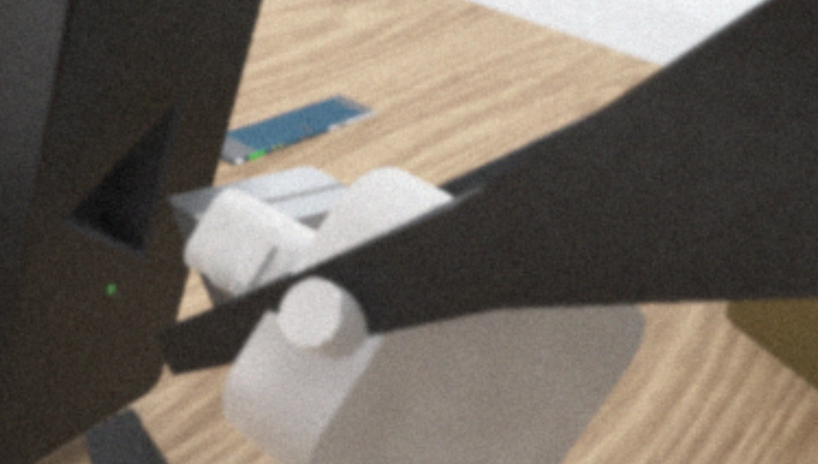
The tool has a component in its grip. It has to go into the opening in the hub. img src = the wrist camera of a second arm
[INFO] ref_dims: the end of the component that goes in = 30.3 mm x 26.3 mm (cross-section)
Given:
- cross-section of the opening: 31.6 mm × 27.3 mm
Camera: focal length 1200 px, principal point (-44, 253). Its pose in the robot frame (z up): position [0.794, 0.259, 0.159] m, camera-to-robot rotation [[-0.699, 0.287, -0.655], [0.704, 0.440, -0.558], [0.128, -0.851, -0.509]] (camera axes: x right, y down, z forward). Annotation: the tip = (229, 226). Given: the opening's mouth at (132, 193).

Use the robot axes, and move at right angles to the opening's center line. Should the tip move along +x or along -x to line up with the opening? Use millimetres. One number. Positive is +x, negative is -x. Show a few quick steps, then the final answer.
Move toward the bottom of the picture ≈ 2.5 mm, along [0.50, 0.00, -0.87]
Move to the far side ≈ 0.5 mm, along [-0.87, 0.00, -0.50]
x: 2.5 × 0.5 + 0.5 × -0.87 = 0.8 mm
Answer: +0.8
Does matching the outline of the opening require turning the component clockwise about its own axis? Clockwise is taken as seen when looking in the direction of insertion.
No
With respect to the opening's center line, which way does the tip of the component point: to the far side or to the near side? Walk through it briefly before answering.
If it were straight, the component would be seen about 67° from end-on
It's seen about 50° from end-on
Its back end leans 67 - 50 = 17° to the near side, so its tip points to the far side
Answer: Far side
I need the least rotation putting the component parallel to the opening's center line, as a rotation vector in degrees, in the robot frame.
[-4, 0, 17]
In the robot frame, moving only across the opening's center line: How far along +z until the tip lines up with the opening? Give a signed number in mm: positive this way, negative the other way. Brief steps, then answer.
Move toward the bottom of the picture ≈ 2.5 mm, along [0.50, 0.00, -0.87]
Move to the far side ≈ 0.5 mm, along [-0.87, 0.00, -0.50]
z: 2.5 × -0.87 + 0.5 × -0.5 = -2.4 mm
Answer: -2.4
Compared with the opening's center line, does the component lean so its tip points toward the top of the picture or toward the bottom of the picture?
Up
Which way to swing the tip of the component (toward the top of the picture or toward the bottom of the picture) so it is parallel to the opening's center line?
Down
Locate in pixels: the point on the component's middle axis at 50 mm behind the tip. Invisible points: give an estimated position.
(469, 384)
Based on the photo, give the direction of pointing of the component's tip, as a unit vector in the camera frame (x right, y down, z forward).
[-0.48, -0.44, 0.76]
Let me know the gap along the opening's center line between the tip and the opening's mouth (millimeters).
19.4 mm
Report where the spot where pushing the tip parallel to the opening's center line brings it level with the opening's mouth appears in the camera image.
(137, 179)
